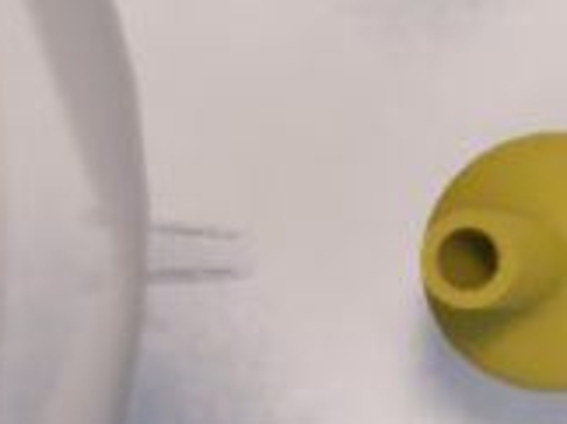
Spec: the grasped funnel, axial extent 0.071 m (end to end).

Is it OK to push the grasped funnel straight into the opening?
Yes. It's lined up and straight, so guide it straight in.
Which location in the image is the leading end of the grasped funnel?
(237, 253)
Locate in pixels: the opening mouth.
(467, 259)
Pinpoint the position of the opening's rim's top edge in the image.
(468, 227)
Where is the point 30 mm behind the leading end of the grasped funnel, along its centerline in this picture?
(31, 248)
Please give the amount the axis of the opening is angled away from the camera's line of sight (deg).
23 degrees
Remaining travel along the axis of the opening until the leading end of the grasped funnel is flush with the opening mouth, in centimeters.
5.2 cm
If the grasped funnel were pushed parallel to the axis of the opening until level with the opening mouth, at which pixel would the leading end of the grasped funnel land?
(471, 261)
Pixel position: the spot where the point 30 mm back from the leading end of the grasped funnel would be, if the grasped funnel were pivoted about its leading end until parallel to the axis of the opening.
(31, 247)
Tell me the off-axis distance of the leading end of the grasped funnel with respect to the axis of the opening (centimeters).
0.0 cm
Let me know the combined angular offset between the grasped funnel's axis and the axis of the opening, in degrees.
0 degrees
